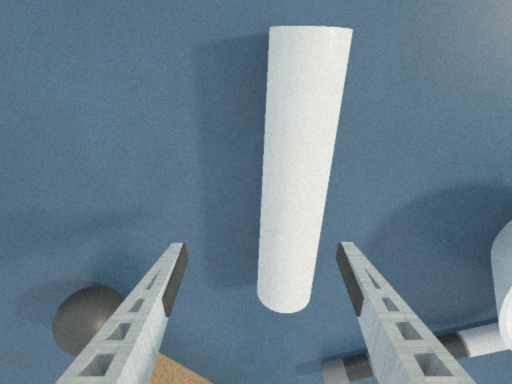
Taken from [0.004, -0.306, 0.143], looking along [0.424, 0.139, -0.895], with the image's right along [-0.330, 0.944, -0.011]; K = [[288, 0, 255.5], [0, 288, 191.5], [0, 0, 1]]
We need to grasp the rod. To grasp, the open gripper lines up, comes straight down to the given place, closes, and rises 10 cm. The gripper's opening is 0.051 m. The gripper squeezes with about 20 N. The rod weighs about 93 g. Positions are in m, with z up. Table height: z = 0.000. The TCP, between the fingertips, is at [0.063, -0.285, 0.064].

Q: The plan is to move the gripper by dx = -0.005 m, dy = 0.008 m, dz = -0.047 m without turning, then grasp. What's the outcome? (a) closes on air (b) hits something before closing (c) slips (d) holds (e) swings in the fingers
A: d

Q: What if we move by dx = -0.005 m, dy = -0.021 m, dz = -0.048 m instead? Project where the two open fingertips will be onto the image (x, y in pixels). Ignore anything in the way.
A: [169, 168] and [276, 166]

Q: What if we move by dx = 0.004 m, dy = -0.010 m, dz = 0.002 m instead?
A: [155, 256] and [307, 255]
